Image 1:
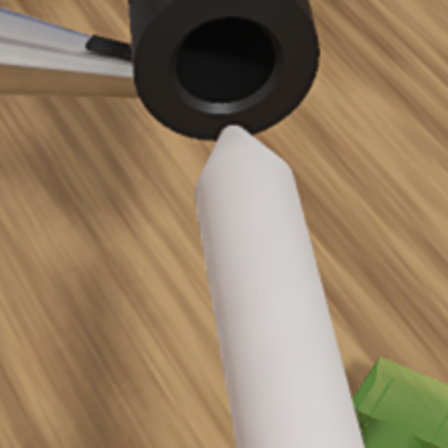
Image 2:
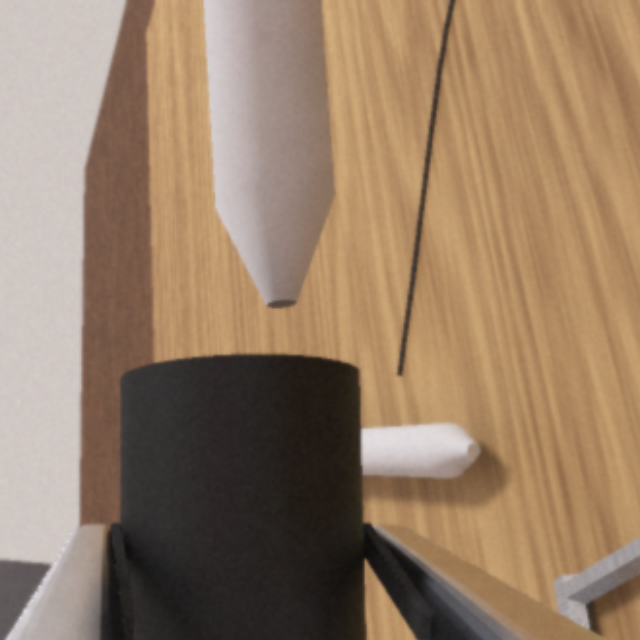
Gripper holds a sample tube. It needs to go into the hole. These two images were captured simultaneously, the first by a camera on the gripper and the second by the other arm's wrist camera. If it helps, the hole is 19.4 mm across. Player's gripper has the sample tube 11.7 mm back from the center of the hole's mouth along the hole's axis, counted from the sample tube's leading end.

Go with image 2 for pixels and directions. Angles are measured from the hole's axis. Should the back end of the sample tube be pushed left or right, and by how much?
Right, 2.5°
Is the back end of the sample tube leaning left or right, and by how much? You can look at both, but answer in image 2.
Left, 2.5°
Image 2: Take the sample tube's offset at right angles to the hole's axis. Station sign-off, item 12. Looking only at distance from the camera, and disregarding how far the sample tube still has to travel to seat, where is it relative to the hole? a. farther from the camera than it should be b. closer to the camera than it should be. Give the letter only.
a
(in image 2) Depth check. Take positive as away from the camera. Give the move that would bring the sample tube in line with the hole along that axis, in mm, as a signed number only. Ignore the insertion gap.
-2.0
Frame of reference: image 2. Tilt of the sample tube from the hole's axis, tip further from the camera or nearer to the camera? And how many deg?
1.5° nearer
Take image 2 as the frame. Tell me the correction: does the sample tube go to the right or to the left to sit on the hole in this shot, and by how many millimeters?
To the left, 6.8 millimeters
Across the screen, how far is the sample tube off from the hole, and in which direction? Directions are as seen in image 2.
6.8 mm to the right
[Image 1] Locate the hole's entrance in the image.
(226, 67)
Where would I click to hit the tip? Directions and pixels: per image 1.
(232, 135)
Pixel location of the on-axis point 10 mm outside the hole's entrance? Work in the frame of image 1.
(230, 99)
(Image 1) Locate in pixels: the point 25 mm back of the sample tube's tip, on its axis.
(250, 221)
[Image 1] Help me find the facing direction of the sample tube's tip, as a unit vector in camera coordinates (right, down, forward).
[-0.06, -0.77, 0.64]
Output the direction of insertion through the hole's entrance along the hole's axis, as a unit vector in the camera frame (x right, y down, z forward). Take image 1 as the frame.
[-0.03, -0.79, 0.61]
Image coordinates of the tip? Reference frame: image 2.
(281, 304)
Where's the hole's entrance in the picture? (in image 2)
(237, 378)
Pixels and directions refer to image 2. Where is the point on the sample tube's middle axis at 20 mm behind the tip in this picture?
(273, 180)
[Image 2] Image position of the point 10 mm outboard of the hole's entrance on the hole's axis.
(236, 314)
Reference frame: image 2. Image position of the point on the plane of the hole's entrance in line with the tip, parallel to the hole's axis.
(282, 378)
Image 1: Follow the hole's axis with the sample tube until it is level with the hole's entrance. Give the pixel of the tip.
(226, 97)
